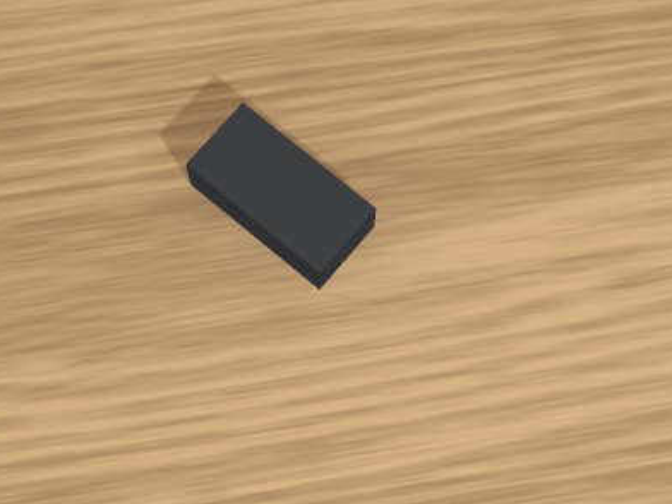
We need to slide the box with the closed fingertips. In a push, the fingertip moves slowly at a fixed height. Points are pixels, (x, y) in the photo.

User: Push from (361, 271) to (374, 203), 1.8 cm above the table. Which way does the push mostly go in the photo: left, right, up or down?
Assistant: up

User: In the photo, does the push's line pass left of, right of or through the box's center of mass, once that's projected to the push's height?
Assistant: Right of it

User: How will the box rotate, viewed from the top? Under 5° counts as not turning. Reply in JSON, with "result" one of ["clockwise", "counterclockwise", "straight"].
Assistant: {"result": "counterclockwise"}
